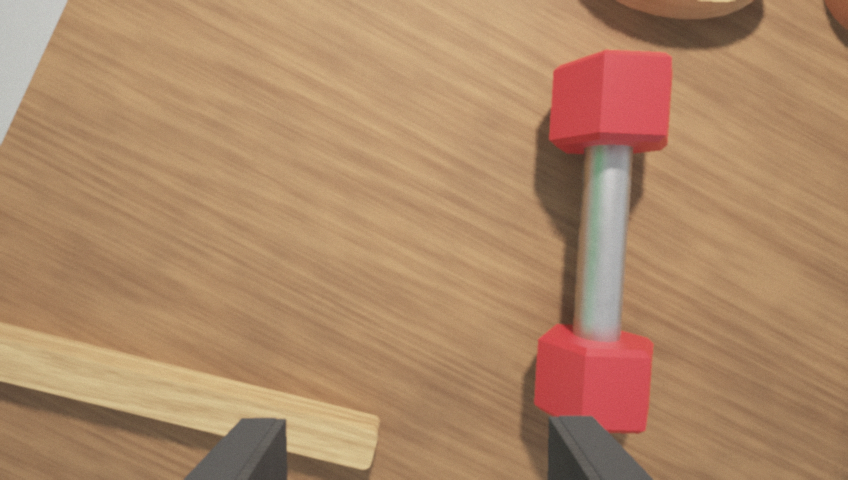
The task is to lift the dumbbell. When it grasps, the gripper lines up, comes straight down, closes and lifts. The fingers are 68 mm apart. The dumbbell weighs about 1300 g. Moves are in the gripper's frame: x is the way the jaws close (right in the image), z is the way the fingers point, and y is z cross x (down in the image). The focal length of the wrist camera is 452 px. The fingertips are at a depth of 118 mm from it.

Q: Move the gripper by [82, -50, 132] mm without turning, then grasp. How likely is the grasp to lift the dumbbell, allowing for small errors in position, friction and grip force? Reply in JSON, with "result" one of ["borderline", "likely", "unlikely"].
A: {"result": "likely"}

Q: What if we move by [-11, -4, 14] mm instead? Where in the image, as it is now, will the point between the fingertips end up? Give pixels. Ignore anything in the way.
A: [380, 420]
